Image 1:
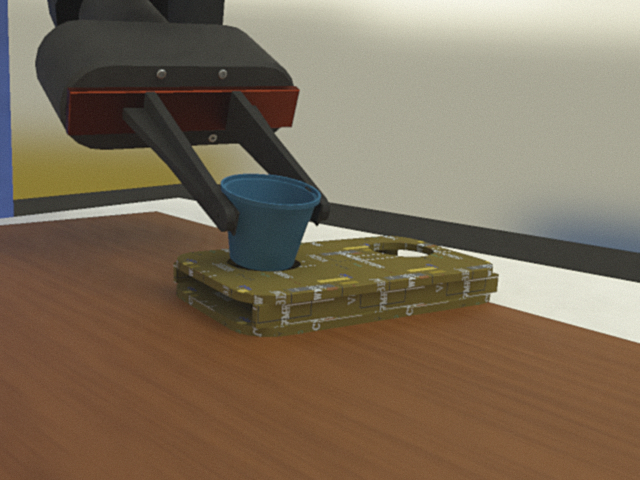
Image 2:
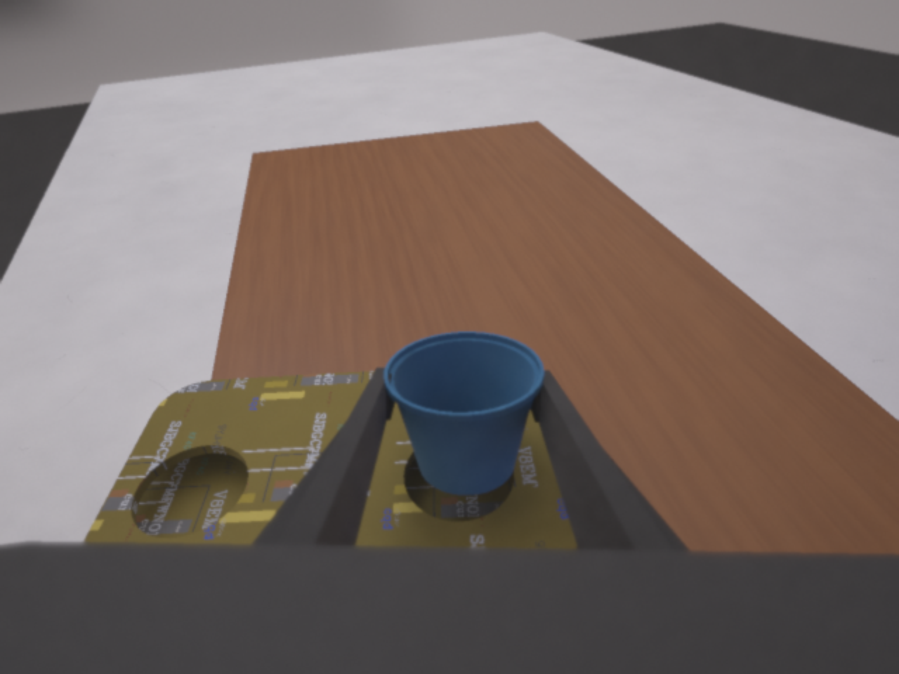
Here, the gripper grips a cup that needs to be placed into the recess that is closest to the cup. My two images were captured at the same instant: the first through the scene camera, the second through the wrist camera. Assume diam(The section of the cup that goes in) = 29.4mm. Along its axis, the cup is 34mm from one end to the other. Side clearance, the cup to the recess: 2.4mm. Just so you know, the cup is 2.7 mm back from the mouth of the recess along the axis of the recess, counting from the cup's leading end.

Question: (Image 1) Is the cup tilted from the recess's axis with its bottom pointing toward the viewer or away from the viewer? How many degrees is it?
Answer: 9 deg away
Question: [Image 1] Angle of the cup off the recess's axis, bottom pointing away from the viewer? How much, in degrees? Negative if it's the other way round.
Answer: 9
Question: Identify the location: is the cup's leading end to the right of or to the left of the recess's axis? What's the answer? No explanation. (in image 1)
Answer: Left
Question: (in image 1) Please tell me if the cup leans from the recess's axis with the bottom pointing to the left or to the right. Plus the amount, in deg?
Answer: 5 deg left
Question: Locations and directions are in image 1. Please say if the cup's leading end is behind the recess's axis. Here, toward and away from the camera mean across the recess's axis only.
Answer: No
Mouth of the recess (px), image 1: (264, 262)
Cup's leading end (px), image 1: (261, 258)
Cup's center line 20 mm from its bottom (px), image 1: (267, 217)
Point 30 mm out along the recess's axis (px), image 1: (266, 198)
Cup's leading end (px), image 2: (466, 460)
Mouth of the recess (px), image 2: (458, 472)
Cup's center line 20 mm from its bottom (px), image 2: (464, 407)
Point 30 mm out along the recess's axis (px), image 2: (455, 403)
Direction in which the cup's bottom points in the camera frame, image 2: [0.04, 0.88, 0.47]
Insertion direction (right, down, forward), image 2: [0.04, 0.79, 0.61]
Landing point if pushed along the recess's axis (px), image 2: (467, 466)
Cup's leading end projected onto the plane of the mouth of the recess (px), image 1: (261, 264)
